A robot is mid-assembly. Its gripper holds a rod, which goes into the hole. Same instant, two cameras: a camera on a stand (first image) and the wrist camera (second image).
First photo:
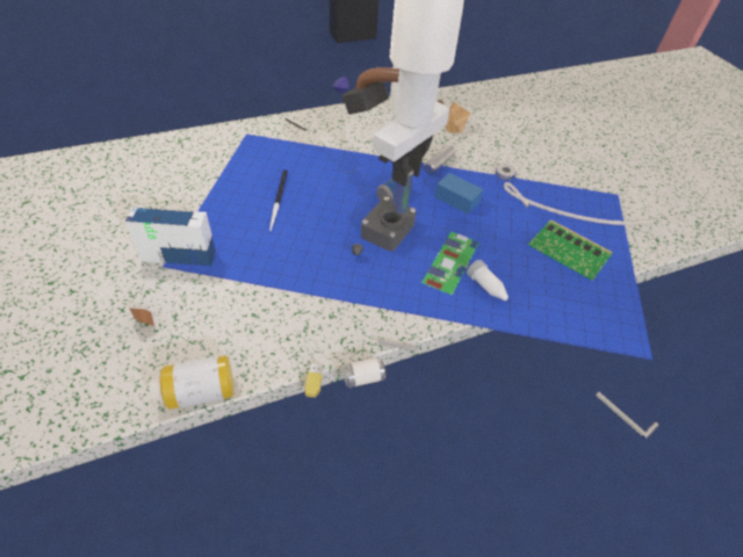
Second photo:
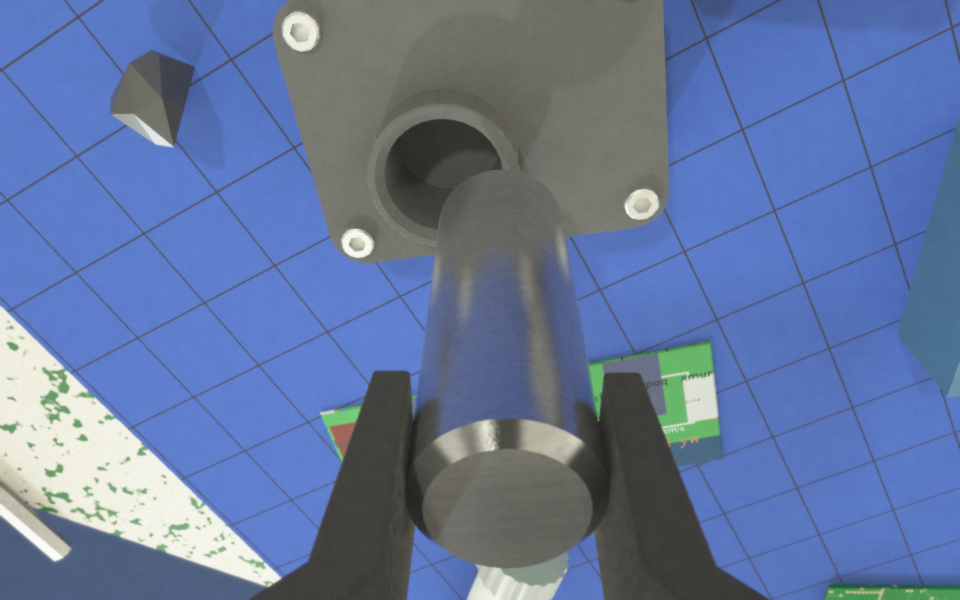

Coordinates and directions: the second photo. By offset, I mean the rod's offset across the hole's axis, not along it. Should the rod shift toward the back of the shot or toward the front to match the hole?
Toward the front
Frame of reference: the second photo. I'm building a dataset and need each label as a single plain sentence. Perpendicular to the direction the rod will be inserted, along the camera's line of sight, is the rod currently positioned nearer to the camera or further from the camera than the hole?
It is positioned further from the camera.
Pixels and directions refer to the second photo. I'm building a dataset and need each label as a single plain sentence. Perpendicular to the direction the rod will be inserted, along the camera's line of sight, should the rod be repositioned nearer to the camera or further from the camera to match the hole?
It should be repositioned nearer to the camera.
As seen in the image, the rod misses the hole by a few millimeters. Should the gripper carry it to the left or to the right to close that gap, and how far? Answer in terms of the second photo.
To the left, 10.5 mm
